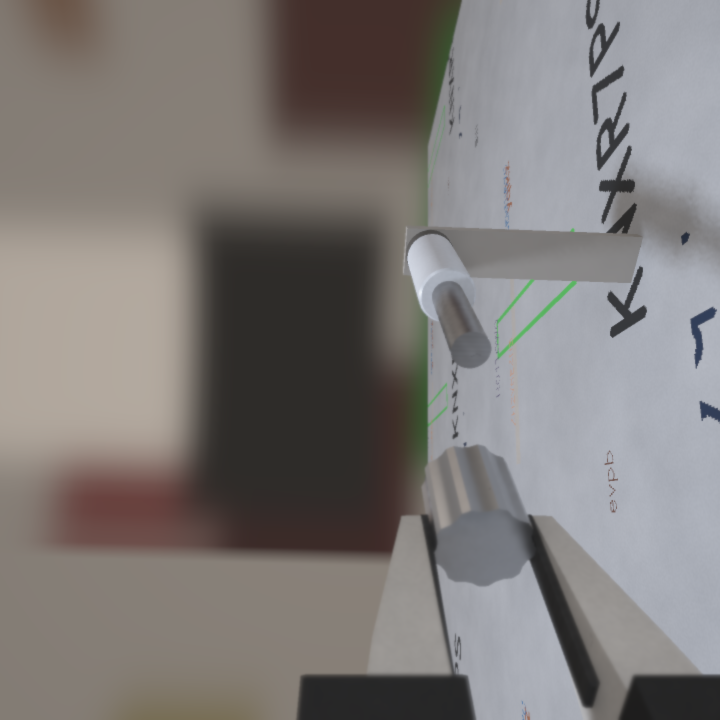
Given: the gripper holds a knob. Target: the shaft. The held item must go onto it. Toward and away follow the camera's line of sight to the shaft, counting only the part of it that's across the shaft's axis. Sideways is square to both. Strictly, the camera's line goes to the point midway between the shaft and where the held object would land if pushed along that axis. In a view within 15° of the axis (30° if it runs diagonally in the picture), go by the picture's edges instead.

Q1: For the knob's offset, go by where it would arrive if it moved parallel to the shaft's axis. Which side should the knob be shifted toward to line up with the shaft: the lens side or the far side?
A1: the lens side

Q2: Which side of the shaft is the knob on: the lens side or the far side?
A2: the far side

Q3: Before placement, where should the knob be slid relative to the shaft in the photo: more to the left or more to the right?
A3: It should be slid more to the right.

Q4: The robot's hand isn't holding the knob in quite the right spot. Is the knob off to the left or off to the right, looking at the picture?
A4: It's off to the left.
